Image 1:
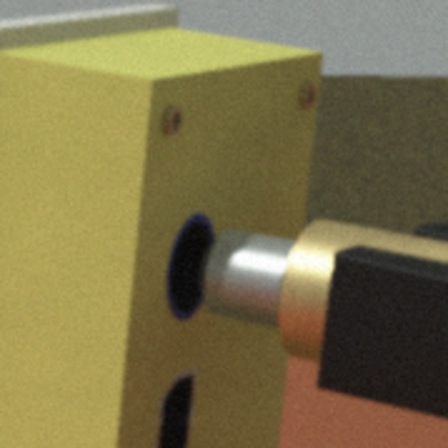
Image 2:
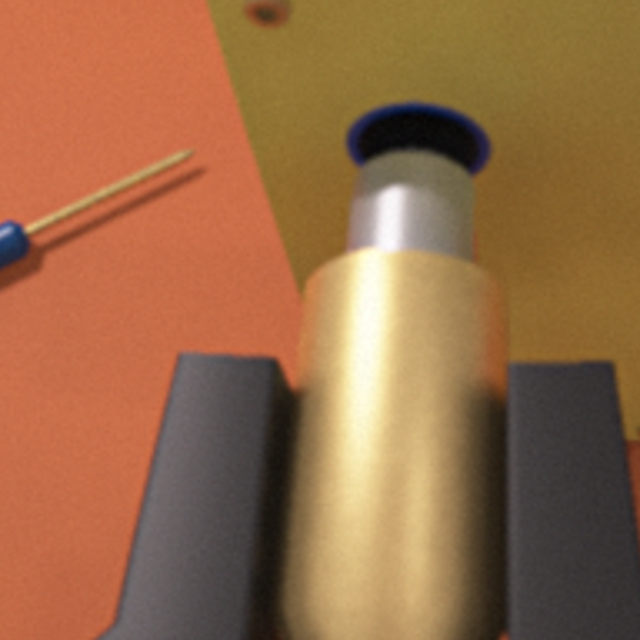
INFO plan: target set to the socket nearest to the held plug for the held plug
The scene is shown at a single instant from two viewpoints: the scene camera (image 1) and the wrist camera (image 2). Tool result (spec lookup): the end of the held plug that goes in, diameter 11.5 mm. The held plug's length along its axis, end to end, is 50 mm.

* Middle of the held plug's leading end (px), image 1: (212,270)

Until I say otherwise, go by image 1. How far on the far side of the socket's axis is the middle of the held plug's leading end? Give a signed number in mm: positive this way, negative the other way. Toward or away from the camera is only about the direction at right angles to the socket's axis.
-0.1
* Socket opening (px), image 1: (191,267)
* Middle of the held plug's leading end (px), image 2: (415,173)
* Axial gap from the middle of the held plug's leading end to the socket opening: 3.2 mm
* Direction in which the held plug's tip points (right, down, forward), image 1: [-0.90, -0.21, 0.39]
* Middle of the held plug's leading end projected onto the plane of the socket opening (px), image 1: (190,266)
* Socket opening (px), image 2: (418,147)

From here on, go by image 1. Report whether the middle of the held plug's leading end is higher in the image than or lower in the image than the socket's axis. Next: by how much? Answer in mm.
Higher, 0.1 mm
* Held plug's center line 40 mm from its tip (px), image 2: (391,586)
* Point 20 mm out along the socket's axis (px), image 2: (406,330)
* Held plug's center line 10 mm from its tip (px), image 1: (281,283)
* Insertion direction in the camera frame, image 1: [-0.90, -0.21, 0.39]
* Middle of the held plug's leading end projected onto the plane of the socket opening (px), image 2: (417,147)
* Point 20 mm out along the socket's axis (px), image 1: (329,294)

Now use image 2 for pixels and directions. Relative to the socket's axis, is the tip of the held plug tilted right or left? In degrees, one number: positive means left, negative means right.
0
